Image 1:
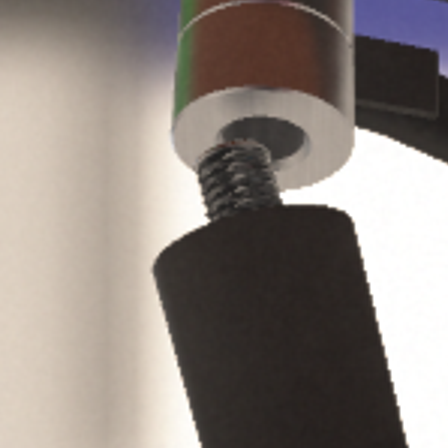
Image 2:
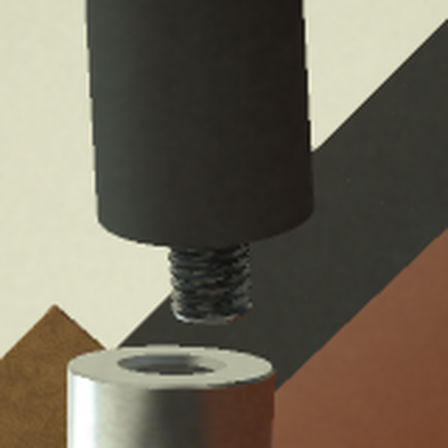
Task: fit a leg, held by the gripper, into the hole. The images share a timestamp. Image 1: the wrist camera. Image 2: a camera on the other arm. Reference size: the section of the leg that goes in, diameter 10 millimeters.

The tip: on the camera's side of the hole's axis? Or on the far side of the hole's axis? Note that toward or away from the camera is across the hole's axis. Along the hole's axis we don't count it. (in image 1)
Camera's side
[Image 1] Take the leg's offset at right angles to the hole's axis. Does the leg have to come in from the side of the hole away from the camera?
No
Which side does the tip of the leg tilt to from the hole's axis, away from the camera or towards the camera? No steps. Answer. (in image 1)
Towards
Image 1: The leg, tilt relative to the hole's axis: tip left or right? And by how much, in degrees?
Left, 15 degrees
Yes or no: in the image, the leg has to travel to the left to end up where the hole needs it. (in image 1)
No
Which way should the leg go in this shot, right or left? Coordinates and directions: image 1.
It should go right.
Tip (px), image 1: [231, 157]
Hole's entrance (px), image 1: [263, 144]
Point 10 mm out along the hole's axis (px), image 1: [261, 208]
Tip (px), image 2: [211, 308]
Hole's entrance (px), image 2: [171, 363]
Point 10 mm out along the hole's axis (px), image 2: [173, 280]
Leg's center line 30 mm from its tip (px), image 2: [198, 62]
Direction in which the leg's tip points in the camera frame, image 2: [0.03, 0.90, 0.44]
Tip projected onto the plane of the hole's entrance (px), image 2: [210, 356]
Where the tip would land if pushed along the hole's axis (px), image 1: [232, 119]
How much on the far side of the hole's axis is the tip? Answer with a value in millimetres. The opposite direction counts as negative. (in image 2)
+5.0
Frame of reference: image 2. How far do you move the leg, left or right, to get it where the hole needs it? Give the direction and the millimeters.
4.7 mm left
